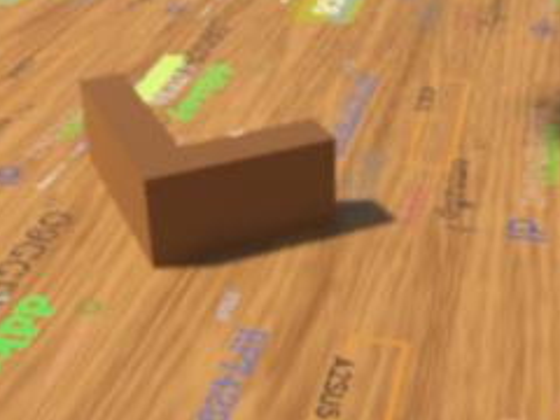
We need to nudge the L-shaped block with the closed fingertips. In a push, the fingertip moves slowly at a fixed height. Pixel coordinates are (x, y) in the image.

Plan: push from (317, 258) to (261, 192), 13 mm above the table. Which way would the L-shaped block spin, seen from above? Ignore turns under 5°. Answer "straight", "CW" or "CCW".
CCW
